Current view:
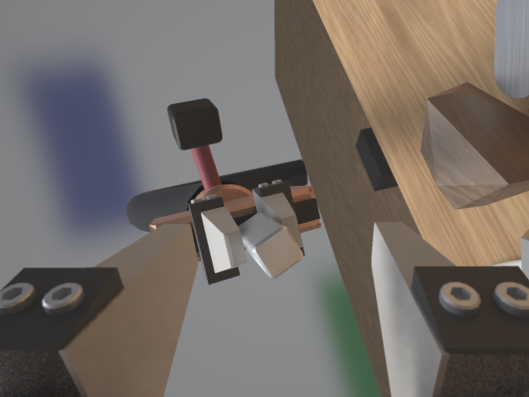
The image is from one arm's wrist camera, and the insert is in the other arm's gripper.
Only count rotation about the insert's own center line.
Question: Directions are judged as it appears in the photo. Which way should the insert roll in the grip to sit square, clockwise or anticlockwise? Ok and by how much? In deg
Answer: 20° clockwise
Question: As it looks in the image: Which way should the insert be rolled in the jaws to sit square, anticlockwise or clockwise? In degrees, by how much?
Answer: 20° clockwise
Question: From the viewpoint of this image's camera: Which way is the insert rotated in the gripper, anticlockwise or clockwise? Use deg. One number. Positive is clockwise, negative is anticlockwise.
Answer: -20
